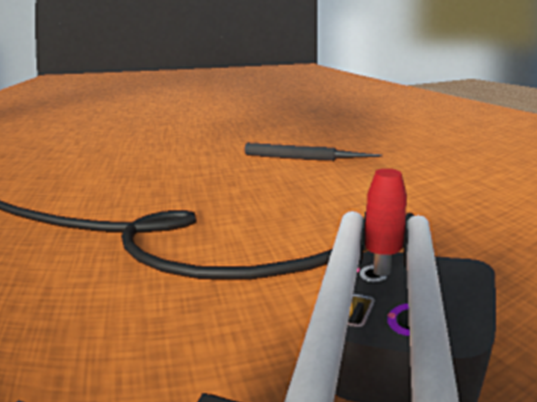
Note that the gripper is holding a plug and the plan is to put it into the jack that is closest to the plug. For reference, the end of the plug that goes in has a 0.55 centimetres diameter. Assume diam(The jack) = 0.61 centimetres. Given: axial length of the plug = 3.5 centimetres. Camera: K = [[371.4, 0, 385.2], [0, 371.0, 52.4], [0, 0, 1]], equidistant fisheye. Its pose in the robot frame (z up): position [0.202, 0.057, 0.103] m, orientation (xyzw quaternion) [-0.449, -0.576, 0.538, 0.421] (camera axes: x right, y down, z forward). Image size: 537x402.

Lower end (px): (382, 273)
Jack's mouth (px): (373, 273)
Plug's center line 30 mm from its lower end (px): (387, 189)
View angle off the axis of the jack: 52.2°
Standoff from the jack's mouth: 2.1 mm
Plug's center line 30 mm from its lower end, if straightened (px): (381, 190)
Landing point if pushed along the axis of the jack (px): (382, 278)
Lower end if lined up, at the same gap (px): (373, 268)

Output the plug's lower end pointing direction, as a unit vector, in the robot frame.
[0.05, -0.04, -1.00]

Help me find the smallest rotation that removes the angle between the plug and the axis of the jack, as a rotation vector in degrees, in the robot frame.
[2, 3, 0]

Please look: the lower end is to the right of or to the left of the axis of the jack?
Right

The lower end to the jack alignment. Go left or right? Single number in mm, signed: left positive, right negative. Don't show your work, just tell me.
2.6

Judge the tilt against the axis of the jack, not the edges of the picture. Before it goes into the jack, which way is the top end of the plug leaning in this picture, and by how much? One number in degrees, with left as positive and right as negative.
-3.1°

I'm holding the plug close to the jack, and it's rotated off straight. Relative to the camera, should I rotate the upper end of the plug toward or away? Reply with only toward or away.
toward

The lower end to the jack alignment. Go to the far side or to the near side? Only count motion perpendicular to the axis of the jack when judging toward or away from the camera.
Far side

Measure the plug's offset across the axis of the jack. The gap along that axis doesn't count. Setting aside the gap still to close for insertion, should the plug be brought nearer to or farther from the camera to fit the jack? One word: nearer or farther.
farther
